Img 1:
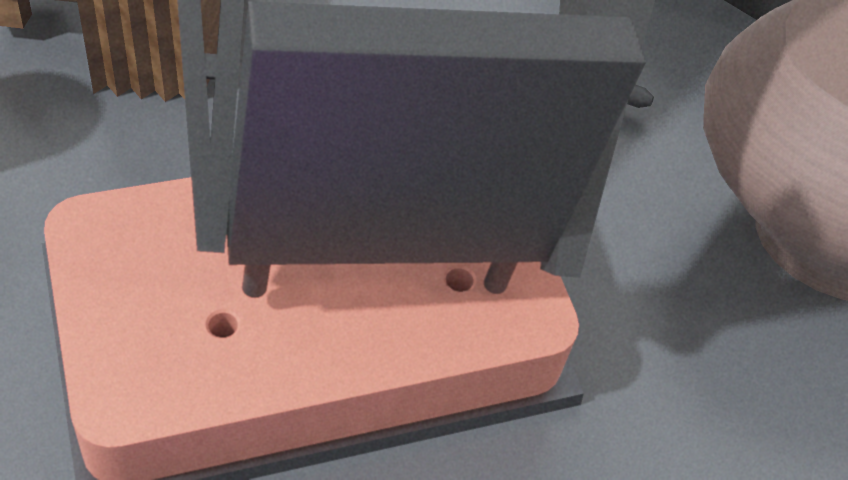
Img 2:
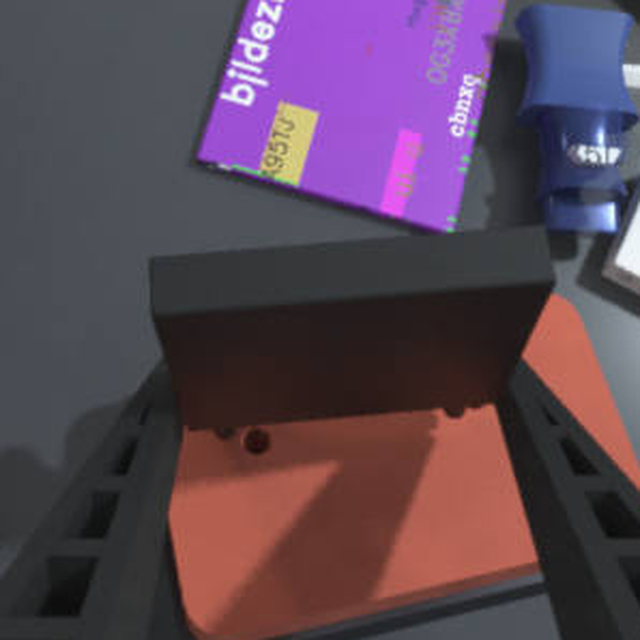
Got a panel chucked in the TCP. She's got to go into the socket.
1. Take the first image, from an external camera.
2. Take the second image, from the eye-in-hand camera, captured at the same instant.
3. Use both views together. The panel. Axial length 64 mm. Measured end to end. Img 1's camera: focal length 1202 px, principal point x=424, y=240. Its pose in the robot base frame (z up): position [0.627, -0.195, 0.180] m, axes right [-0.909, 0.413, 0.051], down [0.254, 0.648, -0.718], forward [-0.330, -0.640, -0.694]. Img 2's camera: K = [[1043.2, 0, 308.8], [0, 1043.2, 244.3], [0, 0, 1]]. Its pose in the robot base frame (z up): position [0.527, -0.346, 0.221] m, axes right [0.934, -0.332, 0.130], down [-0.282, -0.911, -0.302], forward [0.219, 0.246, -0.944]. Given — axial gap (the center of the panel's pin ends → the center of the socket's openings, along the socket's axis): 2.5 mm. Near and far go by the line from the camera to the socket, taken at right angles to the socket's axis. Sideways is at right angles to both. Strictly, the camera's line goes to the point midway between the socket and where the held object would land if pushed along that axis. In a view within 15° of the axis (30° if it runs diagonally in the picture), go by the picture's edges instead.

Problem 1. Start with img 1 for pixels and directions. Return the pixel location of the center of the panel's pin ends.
x=377, y=287

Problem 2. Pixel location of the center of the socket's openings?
x=344, y=300

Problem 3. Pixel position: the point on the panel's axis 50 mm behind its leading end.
x=432, y=98

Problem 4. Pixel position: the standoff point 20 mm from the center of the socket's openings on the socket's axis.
x=351, y=236

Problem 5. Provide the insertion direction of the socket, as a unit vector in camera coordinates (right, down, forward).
[-0.11, 0.57, 0.81]

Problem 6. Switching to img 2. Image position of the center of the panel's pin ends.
x=339, y=419

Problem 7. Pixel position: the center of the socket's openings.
x=367, y=418

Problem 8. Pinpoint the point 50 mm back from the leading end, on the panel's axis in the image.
x=348, y=310

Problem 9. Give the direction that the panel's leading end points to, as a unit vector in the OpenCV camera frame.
[0.00, 0.47, 0.88]

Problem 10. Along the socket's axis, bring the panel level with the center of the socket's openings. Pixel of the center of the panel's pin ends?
x=338, y=423

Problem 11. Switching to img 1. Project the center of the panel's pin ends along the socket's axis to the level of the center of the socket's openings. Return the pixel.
x=376, y=295

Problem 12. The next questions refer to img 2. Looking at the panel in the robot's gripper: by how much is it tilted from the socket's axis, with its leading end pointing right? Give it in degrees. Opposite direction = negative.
4

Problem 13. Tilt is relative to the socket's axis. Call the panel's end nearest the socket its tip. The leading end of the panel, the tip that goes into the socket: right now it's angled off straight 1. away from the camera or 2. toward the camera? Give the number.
1

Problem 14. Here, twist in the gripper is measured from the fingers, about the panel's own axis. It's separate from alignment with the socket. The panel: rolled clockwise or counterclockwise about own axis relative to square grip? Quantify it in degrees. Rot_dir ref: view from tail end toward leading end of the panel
counterclockwise, 5 deg

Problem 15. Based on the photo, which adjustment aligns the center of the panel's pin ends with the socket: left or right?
right

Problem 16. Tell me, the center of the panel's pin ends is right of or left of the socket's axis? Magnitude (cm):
left, 0.5 cm

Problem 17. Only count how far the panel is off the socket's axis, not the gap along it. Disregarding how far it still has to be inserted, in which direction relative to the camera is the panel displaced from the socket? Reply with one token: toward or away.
toward

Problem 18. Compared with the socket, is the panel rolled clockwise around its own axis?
yes

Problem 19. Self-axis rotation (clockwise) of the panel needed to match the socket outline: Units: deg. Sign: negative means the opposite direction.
-8

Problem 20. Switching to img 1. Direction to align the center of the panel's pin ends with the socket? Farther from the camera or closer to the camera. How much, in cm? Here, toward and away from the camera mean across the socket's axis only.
closer, 0.2 cm

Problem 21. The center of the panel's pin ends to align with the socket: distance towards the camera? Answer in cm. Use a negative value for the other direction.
0.2
